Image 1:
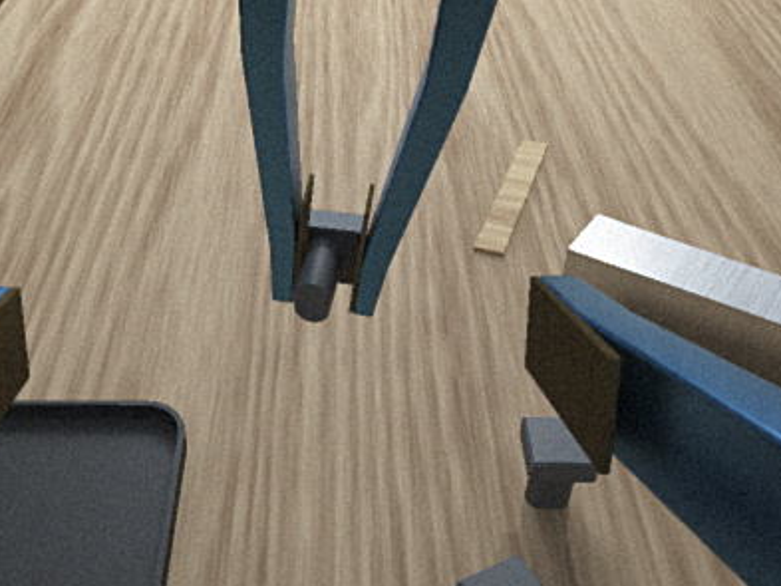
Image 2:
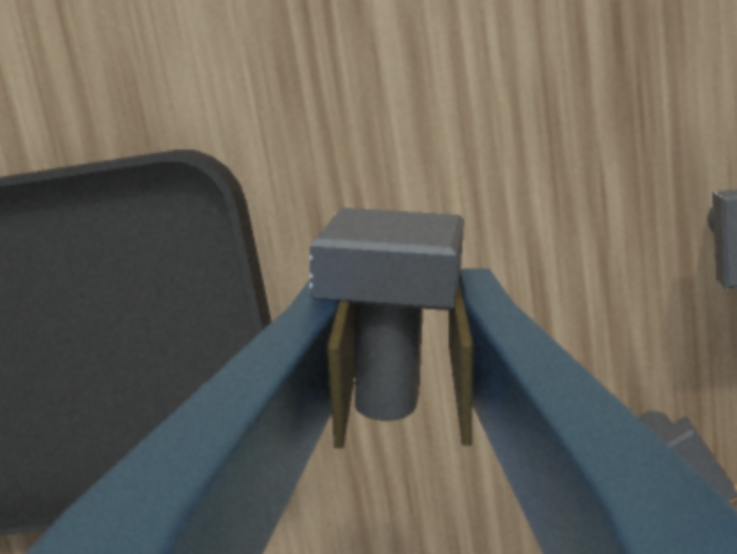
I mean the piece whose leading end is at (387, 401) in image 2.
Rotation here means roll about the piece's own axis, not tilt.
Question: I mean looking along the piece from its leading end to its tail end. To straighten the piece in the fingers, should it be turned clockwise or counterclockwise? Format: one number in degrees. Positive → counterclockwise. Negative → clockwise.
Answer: -7
